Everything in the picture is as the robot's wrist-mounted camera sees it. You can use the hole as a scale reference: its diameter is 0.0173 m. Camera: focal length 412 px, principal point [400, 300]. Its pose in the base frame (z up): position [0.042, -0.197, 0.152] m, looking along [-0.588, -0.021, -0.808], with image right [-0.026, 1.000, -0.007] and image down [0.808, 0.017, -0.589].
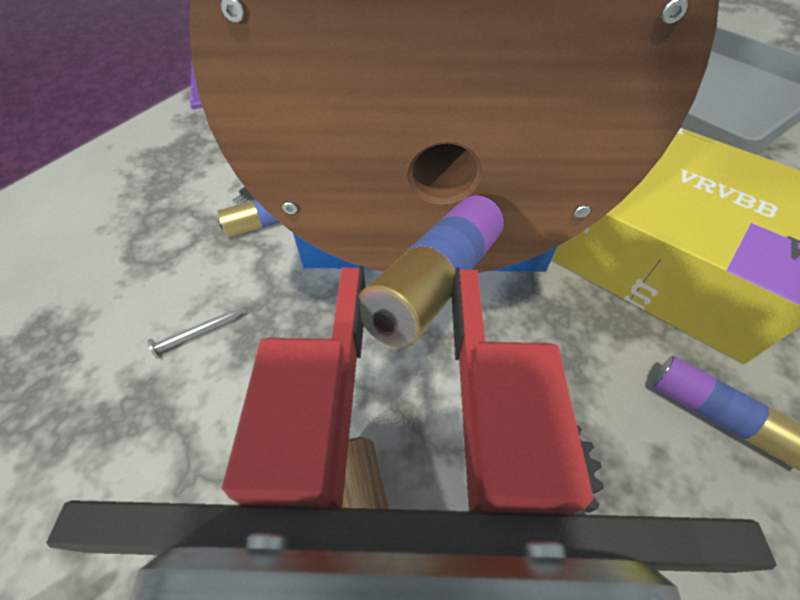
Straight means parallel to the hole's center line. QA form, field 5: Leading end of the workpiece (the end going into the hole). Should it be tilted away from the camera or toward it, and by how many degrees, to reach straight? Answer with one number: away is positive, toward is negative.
-22°

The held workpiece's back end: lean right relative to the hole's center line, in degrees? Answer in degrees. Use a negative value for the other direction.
-24

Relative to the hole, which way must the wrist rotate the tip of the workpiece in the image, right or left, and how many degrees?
Left, 24 degrees

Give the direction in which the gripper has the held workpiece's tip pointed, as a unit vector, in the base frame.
[-0.84, 0.46, -0.27]

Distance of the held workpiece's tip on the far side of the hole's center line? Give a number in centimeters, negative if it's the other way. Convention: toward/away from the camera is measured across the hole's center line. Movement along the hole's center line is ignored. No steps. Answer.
+1.21

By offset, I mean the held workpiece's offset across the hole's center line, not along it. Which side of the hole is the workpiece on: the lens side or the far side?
the far side

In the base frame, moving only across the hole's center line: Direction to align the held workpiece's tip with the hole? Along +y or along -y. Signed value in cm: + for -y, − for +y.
+1.00

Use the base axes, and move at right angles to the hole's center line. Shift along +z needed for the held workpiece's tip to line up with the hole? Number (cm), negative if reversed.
+1.04

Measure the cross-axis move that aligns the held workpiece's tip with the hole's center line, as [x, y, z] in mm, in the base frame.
[0.0, -10.0, 10.4]

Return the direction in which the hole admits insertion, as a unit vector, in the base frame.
[-1.00, 0.00, 0.00]
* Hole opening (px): [444, 175]
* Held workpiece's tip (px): [478, 220]
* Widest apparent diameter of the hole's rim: 65 px
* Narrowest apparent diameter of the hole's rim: 54 px
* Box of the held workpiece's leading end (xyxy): [454, 195, 503, 243]
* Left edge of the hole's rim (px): [412, 180]
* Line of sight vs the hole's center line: 37°
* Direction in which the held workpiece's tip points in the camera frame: [0.49, -0.52, 0.70]
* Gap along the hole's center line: 0.57 cm
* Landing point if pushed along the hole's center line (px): [476, 206]
